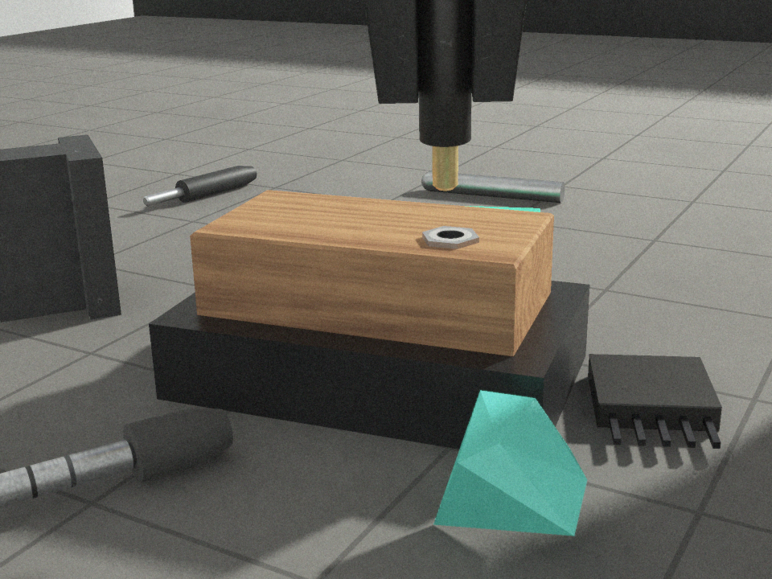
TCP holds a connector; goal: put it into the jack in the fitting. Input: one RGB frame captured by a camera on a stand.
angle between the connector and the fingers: 0 deg

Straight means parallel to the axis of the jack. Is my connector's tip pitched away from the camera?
Yes.
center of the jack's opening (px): [450, 234]
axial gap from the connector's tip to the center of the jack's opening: 11.5 mm

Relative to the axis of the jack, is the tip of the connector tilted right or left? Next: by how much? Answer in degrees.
0 deg
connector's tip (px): [445, 187]

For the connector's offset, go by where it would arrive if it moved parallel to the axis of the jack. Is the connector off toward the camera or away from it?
toward
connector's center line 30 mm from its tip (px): [444, 48]
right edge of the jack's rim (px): [464, 234]

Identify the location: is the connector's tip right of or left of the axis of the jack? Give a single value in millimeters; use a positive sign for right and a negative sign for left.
-1.2

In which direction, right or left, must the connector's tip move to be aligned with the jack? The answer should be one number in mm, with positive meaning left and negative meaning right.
-1.2
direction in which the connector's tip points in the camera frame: [0.03, 0.89, 0.46]
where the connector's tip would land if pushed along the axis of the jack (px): [445, 238]
